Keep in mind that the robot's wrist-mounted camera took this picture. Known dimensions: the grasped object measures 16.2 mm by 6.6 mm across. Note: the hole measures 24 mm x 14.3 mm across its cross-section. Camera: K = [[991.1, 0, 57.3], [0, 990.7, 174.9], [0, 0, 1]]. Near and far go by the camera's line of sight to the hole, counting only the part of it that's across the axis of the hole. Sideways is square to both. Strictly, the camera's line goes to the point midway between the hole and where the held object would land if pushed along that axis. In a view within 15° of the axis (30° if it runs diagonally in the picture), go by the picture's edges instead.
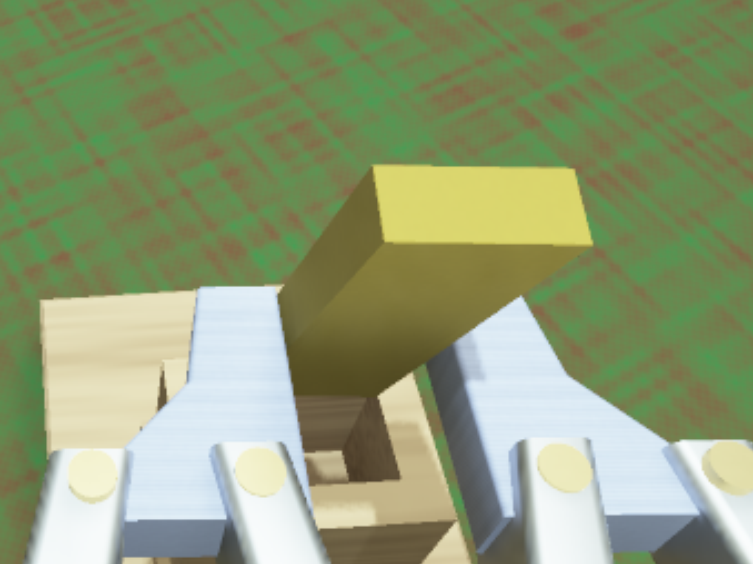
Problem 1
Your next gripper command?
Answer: Tilt the grasped object's tail end 9 degrees left and 10 degrees farther from the camera, pivoting on its lower end. Twist it 3 degrees counterclockwise, as seen from its tail end. Then push it straight in.
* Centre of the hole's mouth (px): [301, 435]
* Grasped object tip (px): [307, 370]
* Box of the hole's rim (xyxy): [207, 382, 401, 491]
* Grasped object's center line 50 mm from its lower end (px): [475, 209]
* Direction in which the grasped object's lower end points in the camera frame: [-0.04, 0.43, 0.90]
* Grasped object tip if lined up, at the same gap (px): [325, 374]
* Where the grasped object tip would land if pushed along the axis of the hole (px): [285, 431]
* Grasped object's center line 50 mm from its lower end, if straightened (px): [407, 94]
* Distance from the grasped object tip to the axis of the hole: 2.2 mm
